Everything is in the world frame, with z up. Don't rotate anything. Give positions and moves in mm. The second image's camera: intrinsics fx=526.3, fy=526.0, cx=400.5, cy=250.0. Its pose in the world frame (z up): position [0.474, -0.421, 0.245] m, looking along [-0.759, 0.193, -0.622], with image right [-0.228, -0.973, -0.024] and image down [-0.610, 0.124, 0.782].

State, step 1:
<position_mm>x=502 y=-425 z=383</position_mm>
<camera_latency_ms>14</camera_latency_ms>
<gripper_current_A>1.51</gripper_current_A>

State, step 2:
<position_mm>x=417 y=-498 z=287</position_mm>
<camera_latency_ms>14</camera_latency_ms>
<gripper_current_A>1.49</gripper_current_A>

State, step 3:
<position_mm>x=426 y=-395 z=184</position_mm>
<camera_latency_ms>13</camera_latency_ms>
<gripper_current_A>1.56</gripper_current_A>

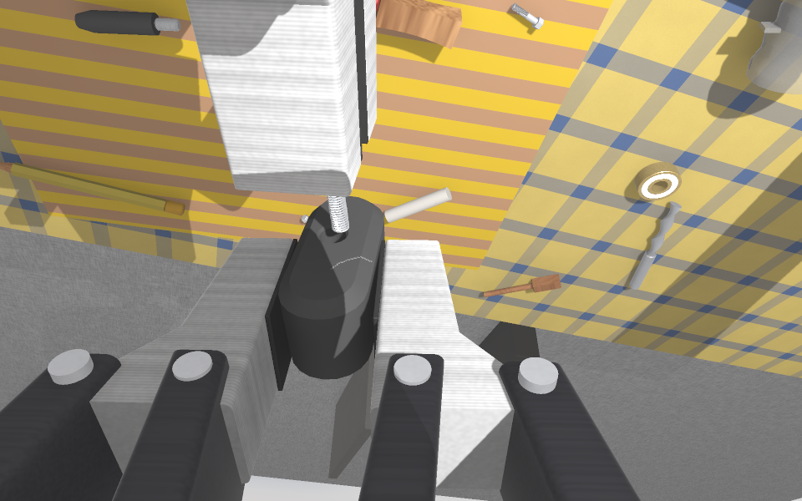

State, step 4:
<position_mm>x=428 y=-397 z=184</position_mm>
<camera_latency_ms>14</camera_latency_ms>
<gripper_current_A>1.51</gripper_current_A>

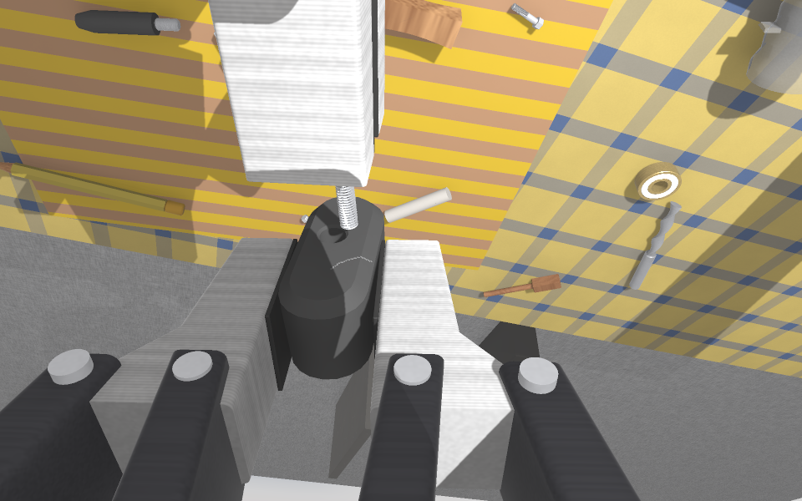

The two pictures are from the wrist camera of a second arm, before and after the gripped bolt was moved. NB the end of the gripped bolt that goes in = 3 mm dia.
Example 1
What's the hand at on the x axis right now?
428
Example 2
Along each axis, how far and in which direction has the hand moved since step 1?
x=-74 y=28 z=-199
